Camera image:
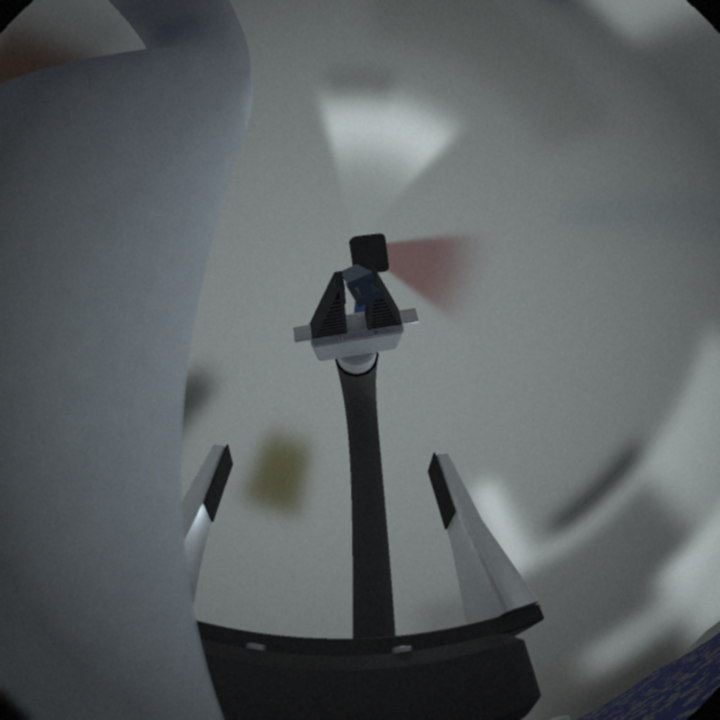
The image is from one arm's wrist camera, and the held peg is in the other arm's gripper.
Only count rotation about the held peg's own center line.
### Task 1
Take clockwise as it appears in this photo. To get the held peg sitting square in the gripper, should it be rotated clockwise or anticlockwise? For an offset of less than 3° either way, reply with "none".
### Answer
Clockwise
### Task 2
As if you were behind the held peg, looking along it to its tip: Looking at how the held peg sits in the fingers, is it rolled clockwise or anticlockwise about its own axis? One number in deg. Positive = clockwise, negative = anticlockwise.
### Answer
16
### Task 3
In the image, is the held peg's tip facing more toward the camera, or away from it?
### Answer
Toward
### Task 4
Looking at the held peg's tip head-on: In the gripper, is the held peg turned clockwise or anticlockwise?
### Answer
Anticlockwise
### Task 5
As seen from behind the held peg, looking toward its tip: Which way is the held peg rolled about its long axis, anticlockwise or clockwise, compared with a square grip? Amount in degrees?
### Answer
16° clockwise
